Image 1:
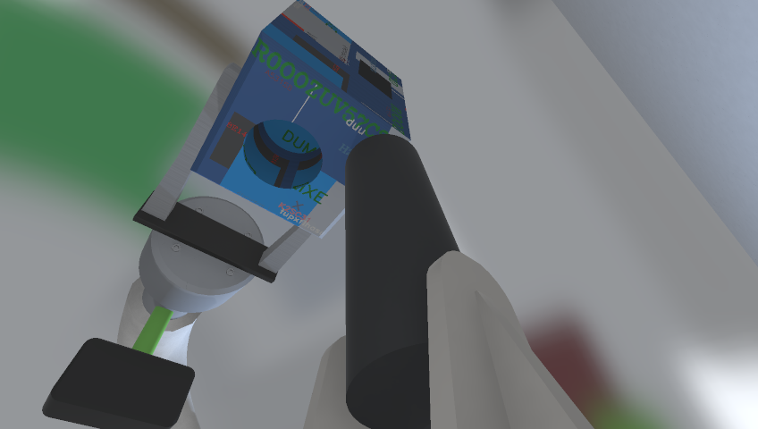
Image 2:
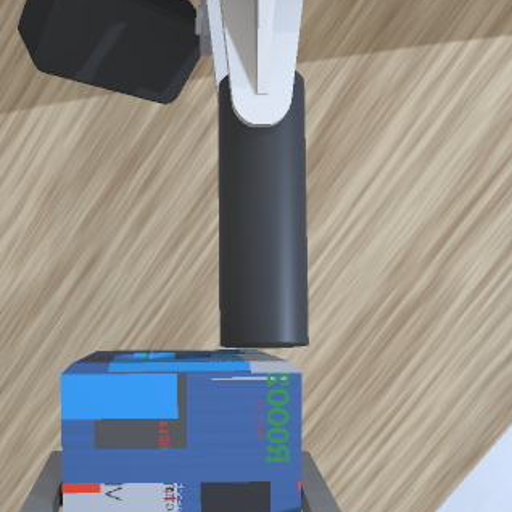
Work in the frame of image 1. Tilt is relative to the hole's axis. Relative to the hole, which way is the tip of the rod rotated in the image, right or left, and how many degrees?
Left, 3 degrees

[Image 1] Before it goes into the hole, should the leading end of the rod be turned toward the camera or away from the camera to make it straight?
toward

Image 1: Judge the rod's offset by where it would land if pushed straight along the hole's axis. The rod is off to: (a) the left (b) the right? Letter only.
b

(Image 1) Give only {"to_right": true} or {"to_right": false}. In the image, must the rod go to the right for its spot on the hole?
{"to_right": false}
